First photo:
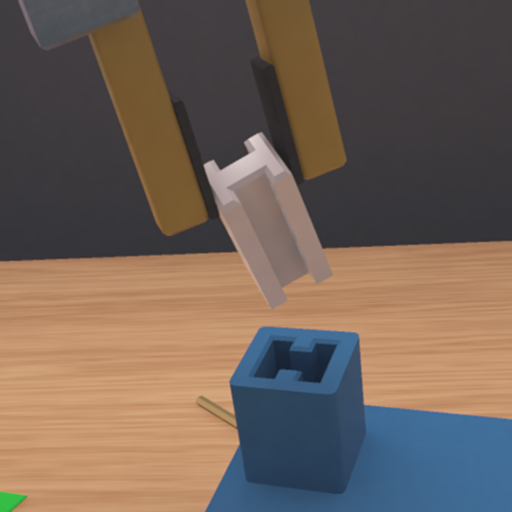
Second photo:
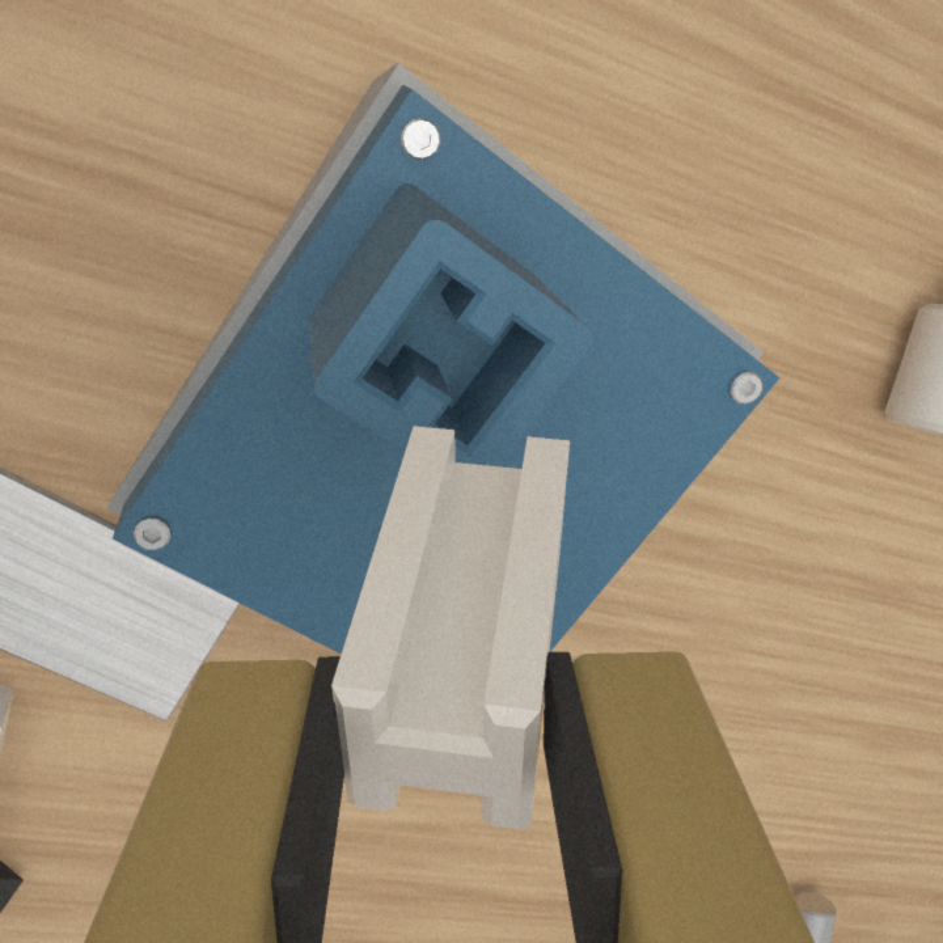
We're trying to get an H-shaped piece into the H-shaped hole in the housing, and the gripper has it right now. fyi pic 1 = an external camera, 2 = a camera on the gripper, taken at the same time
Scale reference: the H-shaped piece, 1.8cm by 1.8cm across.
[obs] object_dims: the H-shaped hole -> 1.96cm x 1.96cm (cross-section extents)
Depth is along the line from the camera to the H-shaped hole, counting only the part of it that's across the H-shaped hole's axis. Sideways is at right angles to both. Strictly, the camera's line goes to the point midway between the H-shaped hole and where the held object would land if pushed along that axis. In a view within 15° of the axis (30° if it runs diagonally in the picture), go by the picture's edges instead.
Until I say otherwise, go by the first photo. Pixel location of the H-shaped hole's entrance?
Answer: (295, 358)
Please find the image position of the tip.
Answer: (289, 273)
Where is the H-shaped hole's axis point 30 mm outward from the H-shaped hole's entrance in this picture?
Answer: (284, 266)
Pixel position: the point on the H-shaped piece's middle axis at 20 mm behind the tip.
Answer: (266, 223)
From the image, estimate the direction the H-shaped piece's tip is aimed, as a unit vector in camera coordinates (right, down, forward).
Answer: [0.36, 0.54, 0.76]
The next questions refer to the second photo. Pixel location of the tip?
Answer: (490, 486)
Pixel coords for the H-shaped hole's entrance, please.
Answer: (455, 362)
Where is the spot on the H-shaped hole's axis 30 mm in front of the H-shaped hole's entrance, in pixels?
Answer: (494, 439)
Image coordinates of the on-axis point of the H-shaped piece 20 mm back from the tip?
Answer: (466, 609)
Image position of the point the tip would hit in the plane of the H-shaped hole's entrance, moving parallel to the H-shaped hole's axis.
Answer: (452, 400)
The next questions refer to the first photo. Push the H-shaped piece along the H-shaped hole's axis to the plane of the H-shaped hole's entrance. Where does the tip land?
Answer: (300, 368)
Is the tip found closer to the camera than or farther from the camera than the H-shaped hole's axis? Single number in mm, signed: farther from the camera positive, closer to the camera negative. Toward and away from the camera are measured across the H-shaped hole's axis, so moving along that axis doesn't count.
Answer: -5.7
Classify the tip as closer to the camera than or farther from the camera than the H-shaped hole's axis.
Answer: Closer
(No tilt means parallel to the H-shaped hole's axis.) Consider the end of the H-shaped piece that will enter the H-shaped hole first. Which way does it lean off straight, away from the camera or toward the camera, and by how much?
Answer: Away from the camera, 20.4°
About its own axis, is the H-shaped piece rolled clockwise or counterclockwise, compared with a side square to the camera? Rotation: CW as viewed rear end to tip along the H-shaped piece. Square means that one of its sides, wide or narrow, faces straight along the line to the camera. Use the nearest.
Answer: Counterclockwise
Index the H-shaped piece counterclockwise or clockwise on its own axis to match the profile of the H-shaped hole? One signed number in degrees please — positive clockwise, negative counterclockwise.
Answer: 36.7
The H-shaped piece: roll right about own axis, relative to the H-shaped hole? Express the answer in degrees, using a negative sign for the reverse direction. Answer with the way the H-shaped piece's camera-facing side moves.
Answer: 36.7
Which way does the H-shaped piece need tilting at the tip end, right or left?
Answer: Left
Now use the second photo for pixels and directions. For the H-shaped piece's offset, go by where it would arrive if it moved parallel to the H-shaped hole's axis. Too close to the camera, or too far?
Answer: Too far.
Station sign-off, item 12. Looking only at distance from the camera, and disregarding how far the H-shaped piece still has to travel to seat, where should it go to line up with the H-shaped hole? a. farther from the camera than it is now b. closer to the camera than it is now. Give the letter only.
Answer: b
